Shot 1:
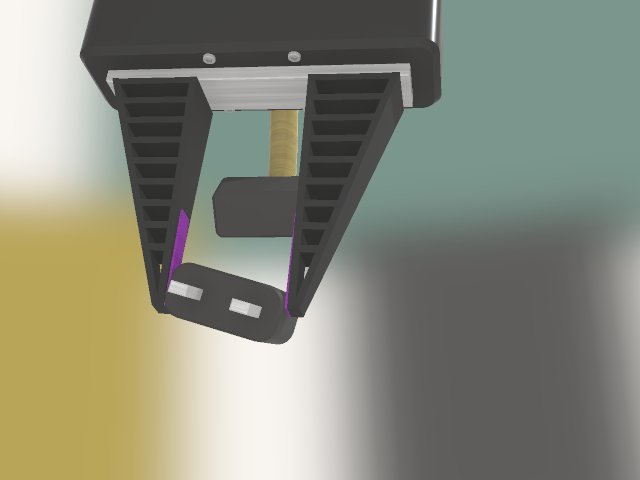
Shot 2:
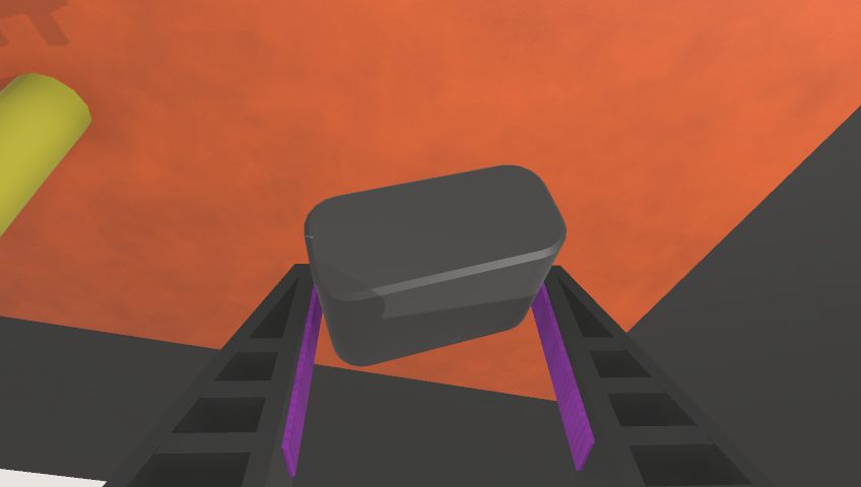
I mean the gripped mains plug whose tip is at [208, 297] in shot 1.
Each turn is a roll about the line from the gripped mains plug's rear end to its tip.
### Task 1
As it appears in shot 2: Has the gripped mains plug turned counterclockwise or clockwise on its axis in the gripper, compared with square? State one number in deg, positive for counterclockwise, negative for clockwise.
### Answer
15
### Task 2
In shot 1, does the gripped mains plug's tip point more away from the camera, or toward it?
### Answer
Toward
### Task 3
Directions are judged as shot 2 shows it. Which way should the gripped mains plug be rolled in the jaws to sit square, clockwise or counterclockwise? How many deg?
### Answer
15° clockwise
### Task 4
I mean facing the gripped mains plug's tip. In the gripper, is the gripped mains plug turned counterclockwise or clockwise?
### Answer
Clockwise
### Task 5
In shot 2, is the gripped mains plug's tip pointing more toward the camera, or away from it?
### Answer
Away
